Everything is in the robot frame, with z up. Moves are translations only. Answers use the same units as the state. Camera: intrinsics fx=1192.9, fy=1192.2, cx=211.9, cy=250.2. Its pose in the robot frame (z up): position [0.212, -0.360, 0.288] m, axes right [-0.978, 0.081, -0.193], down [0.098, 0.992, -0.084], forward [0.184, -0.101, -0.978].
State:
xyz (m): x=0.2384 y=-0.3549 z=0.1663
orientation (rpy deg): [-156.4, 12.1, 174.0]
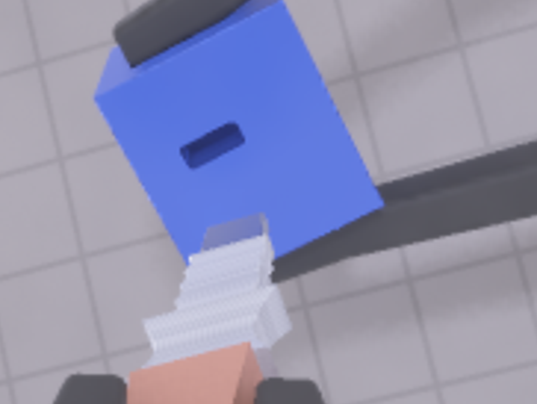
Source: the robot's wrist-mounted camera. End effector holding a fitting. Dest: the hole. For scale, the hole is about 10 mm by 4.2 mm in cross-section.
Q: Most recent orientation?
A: [-156.4, 12.1, 174.0]

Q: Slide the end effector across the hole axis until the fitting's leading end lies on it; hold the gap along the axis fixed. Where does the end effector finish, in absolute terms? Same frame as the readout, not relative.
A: x=0.2407 y=-0.3617 z=0.1700
